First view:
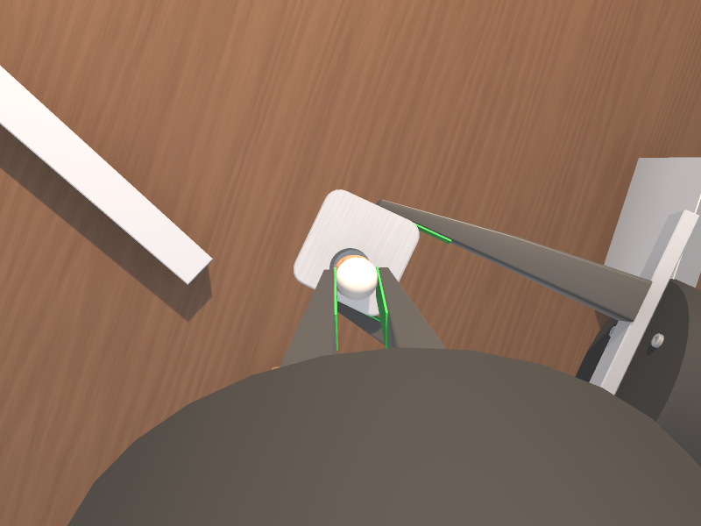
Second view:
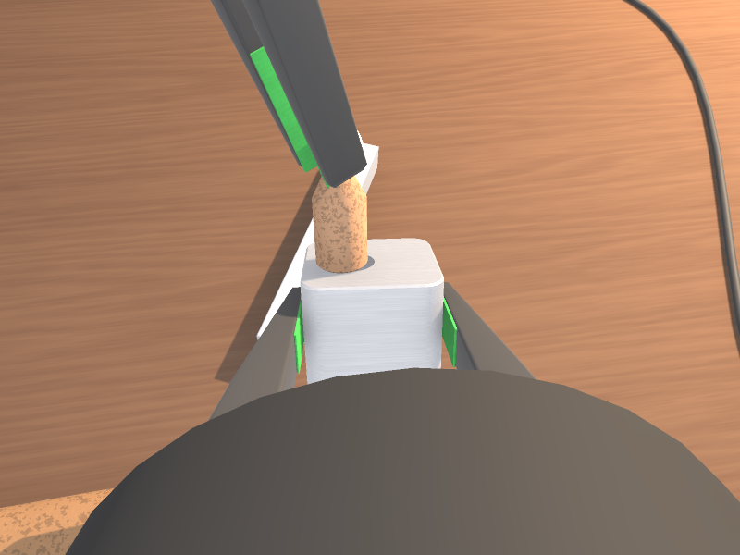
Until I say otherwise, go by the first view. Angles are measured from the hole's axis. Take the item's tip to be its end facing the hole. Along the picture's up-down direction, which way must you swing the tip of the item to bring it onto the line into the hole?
Downward

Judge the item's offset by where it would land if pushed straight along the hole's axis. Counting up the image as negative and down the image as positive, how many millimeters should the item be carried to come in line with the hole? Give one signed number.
-2.3 mm

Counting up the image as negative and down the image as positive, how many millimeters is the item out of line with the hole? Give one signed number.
+2.3 mm

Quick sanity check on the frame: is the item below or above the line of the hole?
Below

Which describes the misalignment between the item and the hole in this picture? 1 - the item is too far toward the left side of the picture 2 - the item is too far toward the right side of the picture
2

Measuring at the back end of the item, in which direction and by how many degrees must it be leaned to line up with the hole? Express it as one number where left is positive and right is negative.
+7°
